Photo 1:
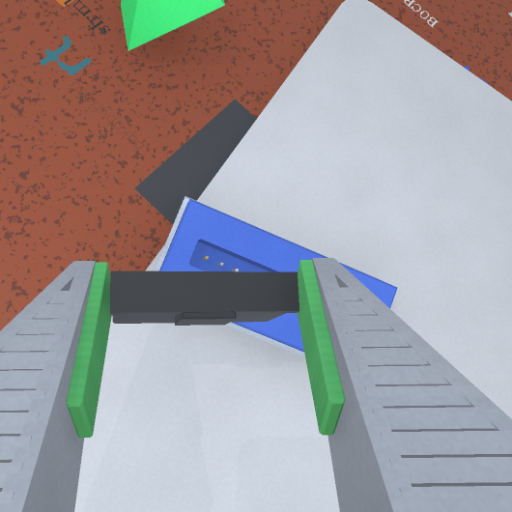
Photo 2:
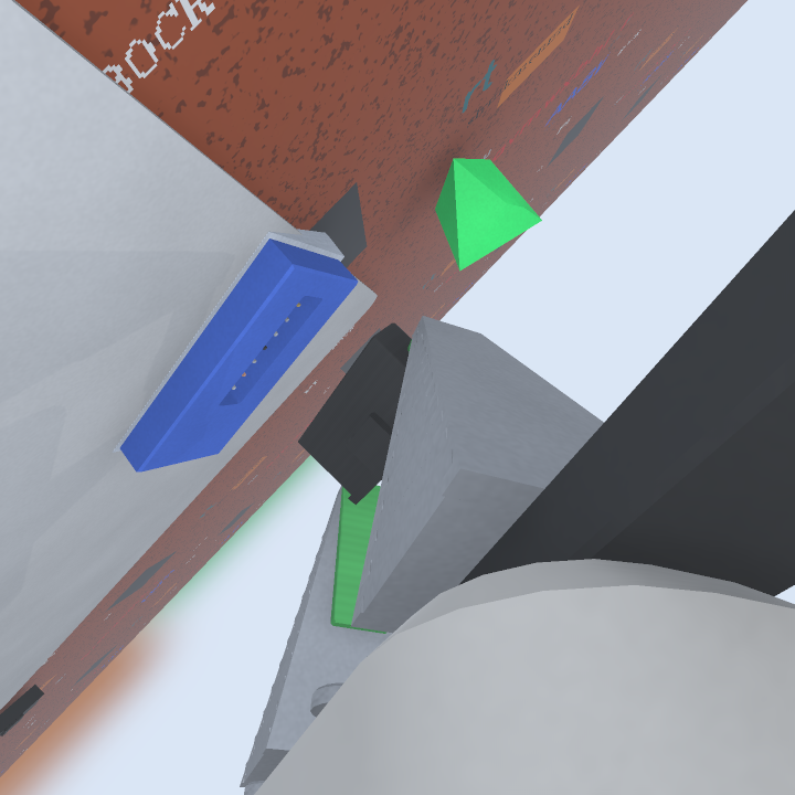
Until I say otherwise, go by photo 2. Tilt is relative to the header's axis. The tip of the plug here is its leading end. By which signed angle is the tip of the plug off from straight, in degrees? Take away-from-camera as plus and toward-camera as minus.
-9.8°

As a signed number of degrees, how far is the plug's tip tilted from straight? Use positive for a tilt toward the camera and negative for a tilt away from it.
+9.8°

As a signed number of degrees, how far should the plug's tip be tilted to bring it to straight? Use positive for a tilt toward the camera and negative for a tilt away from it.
-9.8°

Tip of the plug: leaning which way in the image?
Left

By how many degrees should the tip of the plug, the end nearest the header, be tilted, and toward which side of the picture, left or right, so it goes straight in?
5.5° to the right

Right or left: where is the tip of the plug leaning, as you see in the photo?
left

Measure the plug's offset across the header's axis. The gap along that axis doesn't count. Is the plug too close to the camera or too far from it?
Too close
